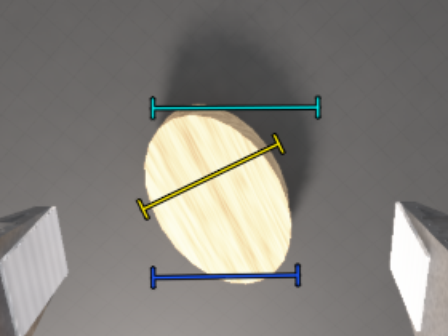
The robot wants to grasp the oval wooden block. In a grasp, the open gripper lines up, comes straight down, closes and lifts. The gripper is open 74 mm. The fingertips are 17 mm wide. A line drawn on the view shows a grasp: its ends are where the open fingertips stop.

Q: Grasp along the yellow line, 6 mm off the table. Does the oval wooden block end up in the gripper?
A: Yes
